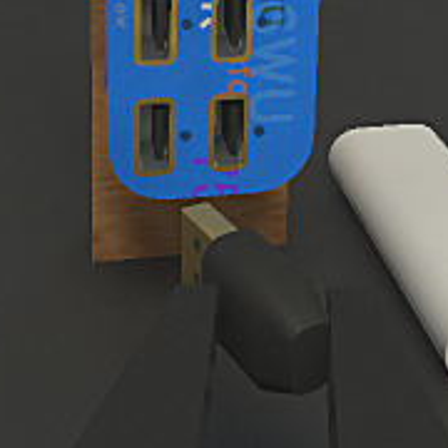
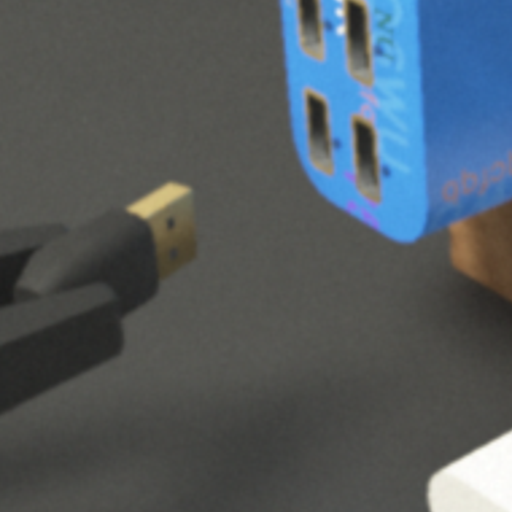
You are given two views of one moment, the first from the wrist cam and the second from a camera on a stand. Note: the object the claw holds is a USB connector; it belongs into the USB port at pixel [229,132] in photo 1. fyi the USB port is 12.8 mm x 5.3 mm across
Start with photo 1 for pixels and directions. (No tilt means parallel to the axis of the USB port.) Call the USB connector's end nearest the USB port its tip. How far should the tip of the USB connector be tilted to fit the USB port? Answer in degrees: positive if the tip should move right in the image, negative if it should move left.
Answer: +20°
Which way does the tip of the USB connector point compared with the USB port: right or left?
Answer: Left
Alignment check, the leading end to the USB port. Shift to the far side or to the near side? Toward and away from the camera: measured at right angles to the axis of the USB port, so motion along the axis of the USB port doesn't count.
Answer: Near side
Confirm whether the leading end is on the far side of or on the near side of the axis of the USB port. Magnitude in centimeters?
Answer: Far side, 0.2 cm
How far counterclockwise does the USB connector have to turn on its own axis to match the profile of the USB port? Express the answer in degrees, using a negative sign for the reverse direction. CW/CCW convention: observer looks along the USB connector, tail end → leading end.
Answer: 0
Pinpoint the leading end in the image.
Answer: (194, 241)
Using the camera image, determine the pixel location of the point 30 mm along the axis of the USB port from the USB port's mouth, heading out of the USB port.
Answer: (256, 216)
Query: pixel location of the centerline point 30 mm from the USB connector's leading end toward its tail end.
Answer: (296, 343)
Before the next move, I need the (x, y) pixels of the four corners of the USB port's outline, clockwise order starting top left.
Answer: (215, 100), (244, 98), (242, 164), (213, 166)
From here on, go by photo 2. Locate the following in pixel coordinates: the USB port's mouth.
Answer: (366, 159)
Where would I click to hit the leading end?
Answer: (184, 220)
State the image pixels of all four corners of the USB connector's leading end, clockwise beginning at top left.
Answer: (170, 182), (192, 188), (198, 257), (176, 250)
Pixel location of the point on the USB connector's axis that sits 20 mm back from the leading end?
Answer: (97, 274)
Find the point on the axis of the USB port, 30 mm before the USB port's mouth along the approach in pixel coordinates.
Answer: (204, 221)
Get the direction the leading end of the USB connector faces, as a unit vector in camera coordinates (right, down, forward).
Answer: [0.51, -0.36, 0.78]
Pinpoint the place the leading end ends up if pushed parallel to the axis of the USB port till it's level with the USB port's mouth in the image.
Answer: (334, 162)
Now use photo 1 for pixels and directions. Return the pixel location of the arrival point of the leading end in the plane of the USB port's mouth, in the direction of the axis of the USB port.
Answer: (177, 157)
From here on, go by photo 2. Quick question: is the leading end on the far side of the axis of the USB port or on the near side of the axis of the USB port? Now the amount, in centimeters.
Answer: Far side, 1.0 cm
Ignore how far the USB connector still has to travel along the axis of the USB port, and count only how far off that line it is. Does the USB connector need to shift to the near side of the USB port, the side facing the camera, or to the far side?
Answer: near
